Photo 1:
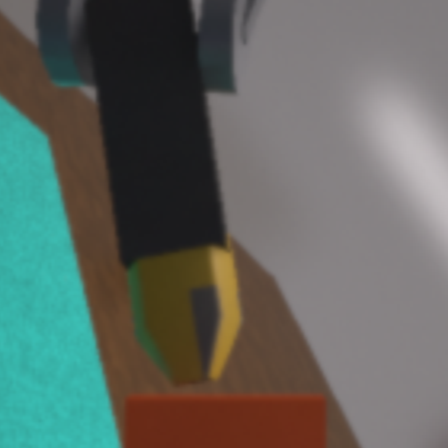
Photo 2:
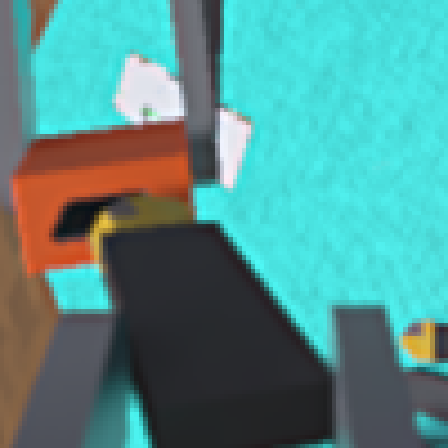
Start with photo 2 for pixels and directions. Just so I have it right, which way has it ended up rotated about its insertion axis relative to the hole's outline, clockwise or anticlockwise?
Clockwise
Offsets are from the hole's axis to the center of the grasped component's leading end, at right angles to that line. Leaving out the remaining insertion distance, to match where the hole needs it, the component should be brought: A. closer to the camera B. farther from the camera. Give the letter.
B
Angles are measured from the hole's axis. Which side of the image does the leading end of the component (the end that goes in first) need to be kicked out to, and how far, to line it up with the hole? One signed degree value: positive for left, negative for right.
-10°
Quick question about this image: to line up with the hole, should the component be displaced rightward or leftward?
It should be displaced leftward.
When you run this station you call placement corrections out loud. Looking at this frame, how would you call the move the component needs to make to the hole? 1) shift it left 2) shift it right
1
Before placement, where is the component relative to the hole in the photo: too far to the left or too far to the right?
It's too far to the right.
